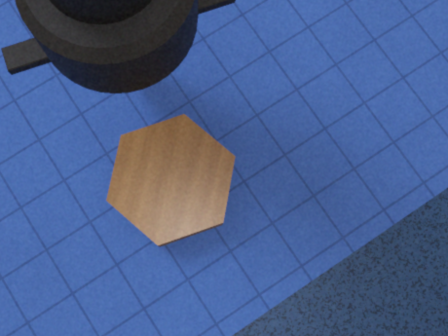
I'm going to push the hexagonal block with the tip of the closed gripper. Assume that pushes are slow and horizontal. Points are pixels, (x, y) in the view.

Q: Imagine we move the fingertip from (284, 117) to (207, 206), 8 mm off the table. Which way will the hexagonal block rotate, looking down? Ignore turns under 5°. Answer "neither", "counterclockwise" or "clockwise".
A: clockwise
